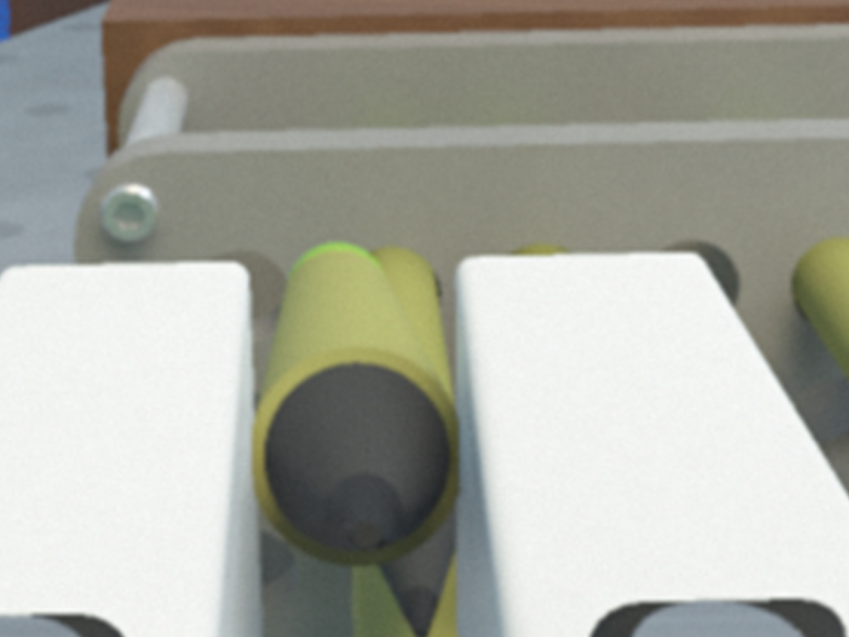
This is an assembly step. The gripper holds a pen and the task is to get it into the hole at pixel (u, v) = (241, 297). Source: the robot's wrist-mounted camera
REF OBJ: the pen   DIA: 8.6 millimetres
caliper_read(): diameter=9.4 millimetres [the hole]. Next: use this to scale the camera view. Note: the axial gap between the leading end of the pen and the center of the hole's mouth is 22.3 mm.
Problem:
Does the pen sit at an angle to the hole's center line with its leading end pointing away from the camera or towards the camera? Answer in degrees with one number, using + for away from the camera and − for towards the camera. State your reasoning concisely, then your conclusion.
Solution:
If it were straight, the pen would be seen about 19° from end-on
It's seen about 4° from end-on
Its tail end leans 19 - 4 = 15° towards the camera, so its leading end points away from the camera
Answer: 15
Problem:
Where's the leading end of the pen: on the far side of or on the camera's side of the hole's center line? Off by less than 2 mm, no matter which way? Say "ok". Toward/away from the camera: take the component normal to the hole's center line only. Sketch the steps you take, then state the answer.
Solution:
Leading end at (337, 294), hole at (241, 297)
Gap along the axis ≈ 22.3 mm
Pushed straight in, it lands at (336, 214)
Its miss has a component of 87.8 px towards the camera
Scale that way ≈ 10.17 px/mm
Offset = 87.8 / 10.17 = 8.6 mm
Answer: Camera's side
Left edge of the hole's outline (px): (191, 294)
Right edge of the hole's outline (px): (290, 300)
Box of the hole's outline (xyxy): [191, 250, 290, 344]
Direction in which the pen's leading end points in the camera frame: [-0.02, 0.05, 1.00]
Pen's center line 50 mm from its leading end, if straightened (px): (340, 575)
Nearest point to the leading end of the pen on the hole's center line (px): (230, 386)
